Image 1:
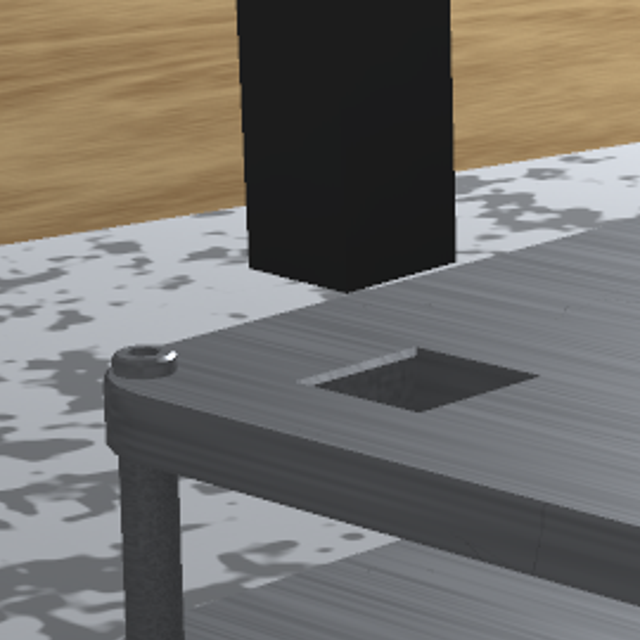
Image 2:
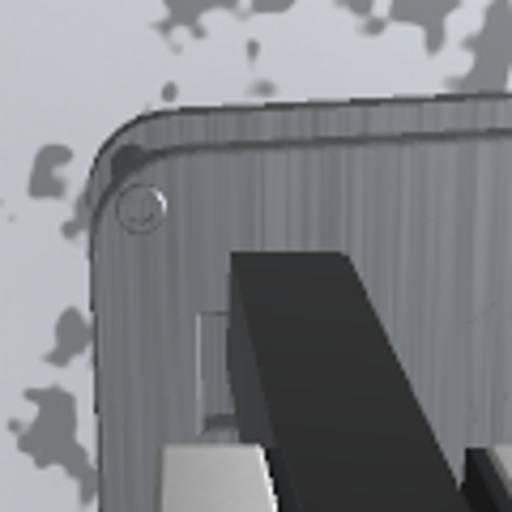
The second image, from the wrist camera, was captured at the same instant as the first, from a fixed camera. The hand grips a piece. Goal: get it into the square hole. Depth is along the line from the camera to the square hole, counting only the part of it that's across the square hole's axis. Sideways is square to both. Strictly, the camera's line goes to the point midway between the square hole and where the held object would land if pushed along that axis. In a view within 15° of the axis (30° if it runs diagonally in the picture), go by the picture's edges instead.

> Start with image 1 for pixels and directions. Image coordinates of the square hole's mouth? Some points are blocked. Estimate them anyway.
x=417, y=378
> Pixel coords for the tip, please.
x=352, y=265
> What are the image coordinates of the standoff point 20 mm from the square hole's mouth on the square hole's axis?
x=414, y=134
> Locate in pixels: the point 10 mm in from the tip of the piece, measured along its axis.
x=348, y=146
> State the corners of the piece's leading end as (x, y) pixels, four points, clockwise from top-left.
x=248, y=268, x=357, y=238, x=456, y=262, x=347, y=293
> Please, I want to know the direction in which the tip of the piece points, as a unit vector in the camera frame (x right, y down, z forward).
[0.07, 0.92, 0.38]
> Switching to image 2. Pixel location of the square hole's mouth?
x=261, y=372
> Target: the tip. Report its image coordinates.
x=285, y=309
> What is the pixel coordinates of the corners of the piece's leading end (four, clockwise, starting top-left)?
x=230, y=251, x=347, y=252, x=340, y=365, x=225, y=364
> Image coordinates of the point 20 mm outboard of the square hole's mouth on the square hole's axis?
x=281, y=430
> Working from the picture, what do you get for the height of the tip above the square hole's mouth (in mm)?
7.7 mm
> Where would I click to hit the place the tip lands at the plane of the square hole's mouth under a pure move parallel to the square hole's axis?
x=277, y=291
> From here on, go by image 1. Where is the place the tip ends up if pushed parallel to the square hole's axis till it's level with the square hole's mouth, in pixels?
x=354, y=355
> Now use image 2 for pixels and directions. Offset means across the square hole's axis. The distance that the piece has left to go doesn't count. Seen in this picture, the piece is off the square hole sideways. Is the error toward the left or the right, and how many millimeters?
Toward the right, 5.0 mm
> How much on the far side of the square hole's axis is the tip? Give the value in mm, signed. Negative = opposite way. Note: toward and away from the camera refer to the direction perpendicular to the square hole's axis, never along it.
-7.9
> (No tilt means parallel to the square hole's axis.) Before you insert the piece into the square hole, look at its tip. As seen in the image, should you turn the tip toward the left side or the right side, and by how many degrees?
The left side, 2 degrees
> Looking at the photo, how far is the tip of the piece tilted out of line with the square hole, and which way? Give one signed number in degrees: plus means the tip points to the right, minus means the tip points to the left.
2°
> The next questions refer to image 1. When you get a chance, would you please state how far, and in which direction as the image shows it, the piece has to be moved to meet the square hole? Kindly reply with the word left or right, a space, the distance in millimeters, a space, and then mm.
right 5.2 mm
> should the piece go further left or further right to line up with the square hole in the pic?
further right
